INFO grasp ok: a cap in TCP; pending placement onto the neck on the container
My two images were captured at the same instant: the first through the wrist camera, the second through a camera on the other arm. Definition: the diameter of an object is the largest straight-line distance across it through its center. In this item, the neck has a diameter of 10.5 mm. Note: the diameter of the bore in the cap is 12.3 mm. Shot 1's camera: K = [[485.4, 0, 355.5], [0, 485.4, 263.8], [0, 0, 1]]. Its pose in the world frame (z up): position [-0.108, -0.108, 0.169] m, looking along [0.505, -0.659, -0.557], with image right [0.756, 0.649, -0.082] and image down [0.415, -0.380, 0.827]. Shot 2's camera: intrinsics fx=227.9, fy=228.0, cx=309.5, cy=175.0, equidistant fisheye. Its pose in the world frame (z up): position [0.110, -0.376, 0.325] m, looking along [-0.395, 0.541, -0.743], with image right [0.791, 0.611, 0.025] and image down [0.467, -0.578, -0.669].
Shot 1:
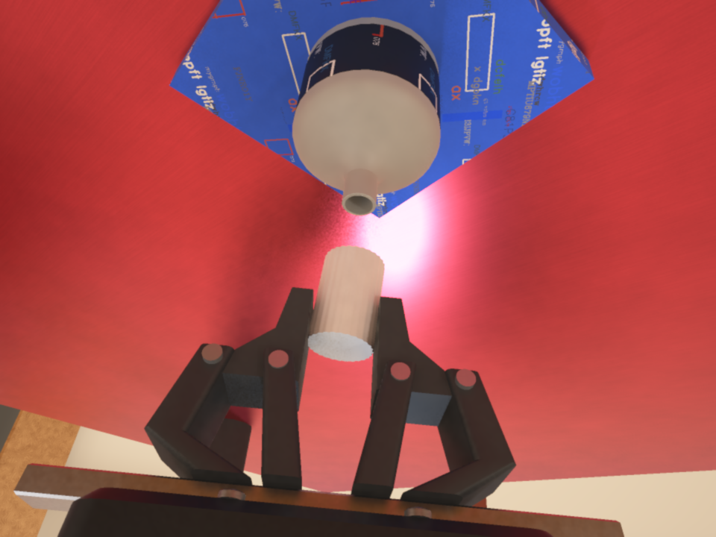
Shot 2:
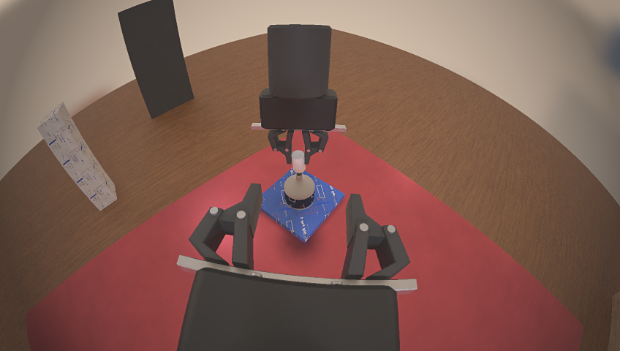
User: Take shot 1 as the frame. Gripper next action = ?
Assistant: Tilt the cap's back end 3.8° right, pivoting on its leading end. Move the cap 5.6 mm closer to the camera. Then guide it straight on.
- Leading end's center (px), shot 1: (354, 263)
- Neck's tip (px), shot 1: (358, 205)
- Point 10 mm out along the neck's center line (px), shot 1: (356, 230)
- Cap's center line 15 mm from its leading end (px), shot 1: (346, 307)
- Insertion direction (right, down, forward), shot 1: [0.08, -0.83, 0.56]
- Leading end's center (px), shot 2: (299, 168)
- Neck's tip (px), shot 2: (299, 174)
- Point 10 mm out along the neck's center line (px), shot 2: (299, 169)
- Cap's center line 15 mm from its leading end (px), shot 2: (298, 161)
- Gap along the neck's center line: 17.8 mm
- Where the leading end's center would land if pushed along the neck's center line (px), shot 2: (299, 176)
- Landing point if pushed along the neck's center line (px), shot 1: (359, 216)
